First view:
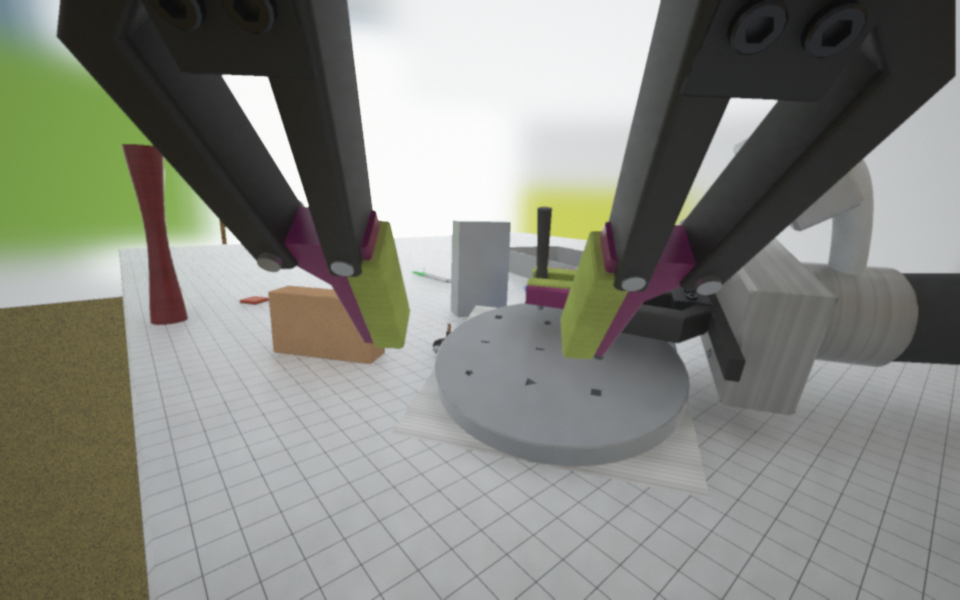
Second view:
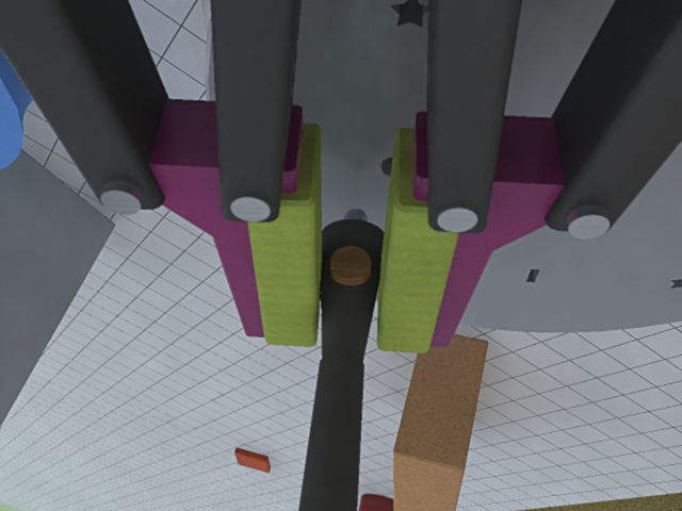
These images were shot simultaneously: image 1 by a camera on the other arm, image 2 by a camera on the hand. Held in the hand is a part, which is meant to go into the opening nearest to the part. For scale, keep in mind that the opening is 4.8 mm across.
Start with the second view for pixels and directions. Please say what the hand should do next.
Tilt the part's back end 2 degrees right, pivoting on its tip. Shift the part 6.2 mm right and 5.7 mm to the near side. Then guide it straight in.

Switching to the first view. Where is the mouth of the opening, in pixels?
[548, 322]

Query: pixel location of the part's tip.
[540, 308]

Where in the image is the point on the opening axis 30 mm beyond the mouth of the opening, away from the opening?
[550, 277]

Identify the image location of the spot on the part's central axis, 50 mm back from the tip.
[543, 228]

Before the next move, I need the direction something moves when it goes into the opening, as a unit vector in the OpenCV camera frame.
[0.03, 0.90, 0.44]

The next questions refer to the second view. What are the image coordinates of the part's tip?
[356, 214]

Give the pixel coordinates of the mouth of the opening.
[394, 167]

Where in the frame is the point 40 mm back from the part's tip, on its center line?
[334, 442]

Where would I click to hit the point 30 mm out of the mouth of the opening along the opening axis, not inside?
[392, 324]

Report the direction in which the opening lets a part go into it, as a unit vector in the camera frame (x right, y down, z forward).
[0.05, -0.82, 0.56]

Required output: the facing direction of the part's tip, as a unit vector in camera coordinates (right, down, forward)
[0.09, -0.82, 0.56]

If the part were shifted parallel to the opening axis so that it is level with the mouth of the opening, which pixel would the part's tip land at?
[357, 188]

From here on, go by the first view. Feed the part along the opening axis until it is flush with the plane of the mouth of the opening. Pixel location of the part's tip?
[540, 317]

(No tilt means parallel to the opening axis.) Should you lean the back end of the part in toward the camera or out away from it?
toward
